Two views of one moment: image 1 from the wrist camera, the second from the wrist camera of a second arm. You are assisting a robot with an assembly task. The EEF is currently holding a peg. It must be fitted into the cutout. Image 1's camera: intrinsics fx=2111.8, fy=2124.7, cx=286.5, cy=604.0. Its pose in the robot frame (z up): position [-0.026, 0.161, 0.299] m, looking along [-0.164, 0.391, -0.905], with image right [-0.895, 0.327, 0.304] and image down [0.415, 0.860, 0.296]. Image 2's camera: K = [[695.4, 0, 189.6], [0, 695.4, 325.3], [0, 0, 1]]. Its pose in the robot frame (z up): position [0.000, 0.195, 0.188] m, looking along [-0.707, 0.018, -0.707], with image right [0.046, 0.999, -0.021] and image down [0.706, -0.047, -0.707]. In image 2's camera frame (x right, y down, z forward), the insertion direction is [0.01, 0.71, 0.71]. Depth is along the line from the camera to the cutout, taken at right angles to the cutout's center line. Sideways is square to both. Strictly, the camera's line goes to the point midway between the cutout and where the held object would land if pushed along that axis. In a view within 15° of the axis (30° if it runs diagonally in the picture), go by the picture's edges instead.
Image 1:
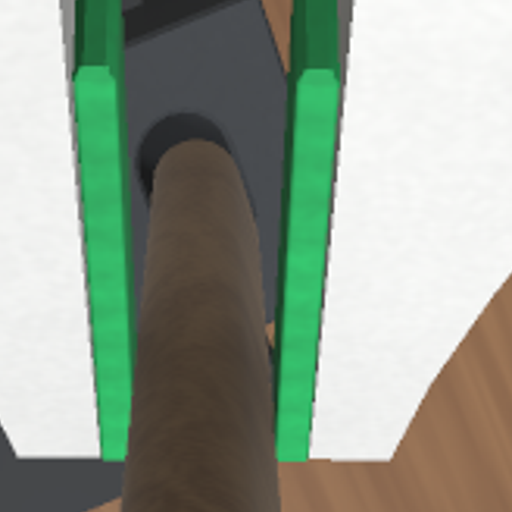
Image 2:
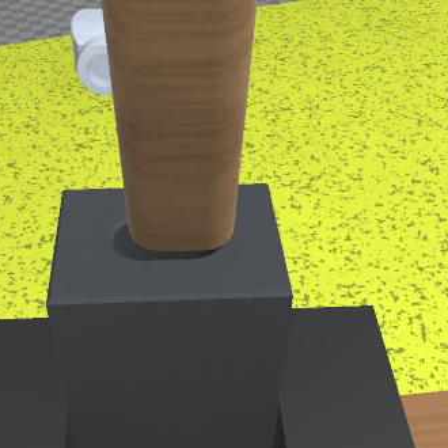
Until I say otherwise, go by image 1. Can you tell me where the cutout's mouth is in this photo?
(196, 190)
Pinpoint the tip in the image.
(206, 210)
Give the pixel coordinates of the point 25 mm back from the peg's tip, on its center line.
(206, 304)
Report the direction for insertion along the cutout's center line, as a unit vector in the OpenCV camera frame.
[-0.31, -0.31, 0.90]
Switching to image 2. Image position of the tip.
(181, 228)
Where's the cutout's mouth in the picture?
(167, 235)
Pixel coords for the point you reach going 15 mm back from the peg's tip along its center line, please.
(180, 125)
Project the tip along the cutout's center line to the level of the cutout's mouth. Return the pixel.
(181, 235)
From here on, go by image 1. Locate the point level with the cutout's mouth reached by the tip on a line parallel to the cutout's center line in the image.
(203, 208)
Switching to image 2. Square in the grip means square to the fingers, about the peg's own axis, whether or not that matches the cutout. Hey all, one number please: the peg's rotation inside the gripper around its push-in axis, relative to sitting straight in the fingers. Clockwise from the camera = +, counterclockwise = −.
-18.4°
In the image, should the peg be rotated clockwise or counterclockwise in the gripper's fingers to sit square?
clockwise
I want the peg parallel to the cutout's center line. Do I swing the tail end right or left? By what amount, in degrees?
0.2° left
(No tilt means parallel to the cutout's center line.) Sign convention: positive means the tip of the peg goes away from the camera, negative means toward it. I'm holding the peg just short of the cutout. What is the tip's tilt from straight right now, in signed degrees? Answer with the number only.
17.0
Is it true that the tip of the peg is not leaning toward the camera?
Yes
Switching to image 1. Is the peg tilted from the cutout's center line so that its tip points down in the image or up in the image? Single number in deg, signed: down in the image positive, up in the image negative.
-12.4
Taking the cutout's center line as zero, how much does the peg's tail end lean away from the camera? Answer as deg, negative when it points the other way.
-11.6
